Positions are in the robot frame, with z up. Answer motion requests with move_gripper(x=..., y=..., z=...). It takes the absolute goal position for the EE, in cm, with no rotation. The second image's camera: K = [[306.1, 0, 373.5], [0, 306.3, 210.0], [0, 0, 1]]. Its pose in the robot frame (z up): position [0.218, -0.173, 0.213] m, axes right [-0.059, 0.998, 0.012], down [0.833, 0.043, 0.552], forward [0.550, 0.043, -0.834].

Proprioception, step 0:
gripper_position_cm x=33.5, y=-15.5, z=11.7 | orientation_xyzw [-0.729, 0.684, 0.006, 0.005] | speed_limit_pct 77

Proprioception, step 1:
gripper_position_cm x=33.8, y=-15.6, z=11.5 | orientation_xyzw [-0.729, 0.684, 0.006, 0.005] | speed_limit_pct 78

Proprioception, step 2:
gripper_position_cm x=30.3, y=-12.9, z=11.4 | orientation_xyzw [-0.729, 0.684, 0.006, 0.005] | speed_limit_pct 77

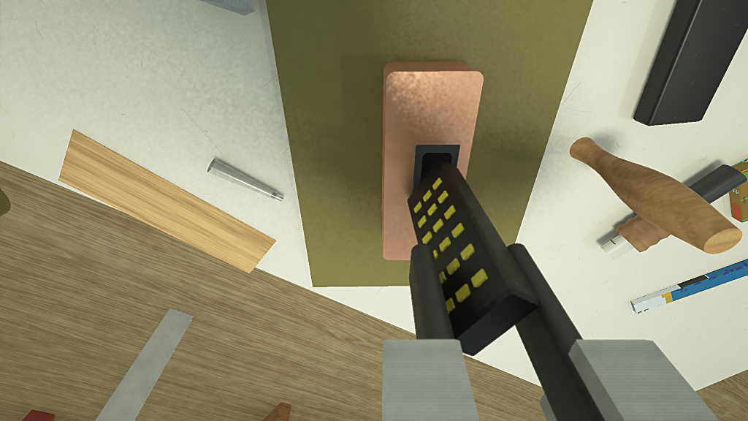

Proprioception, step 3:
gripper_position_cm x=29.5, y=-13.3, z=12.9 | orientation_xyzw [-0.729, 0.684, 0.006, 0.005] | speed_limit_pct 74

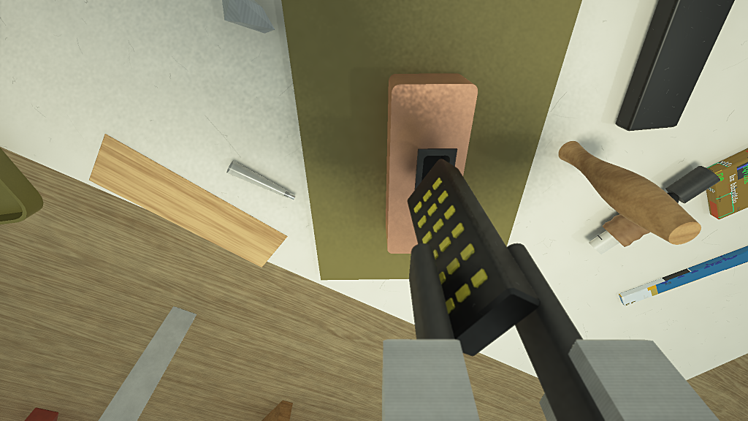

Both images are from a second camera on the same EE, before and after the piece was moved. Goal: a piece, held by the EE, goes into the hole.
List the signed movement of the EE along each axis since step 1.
x=-4.3, y=2.3, z=1.4
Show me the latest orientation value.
[-0.729, 0.684, 0.006, 0.005]
